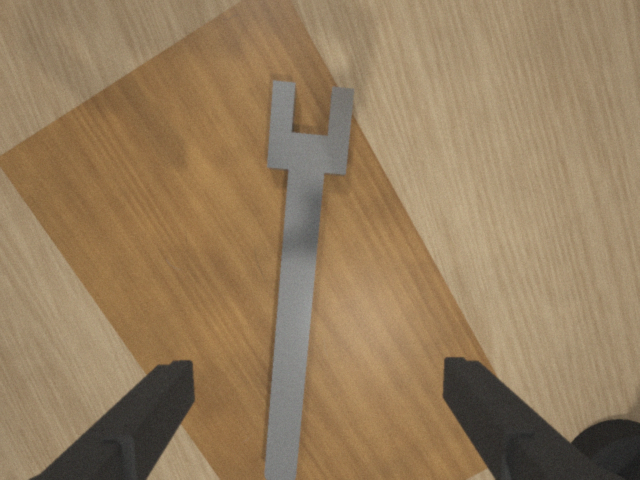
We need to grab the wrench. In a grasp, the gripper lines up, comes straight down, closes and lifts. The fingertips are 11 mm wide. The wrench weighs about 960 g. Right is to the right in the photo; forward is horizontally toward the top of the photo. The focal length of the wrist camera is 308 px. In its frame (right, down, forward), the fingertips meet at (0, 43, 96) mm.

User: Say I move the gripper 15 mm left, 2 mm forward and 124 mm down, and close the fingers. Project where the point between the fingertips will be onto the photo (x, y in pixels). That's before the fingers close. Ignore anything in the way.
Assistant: (296, 277)

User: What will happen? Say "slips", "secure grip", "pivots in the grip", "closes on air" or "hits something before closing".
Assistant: closes on air
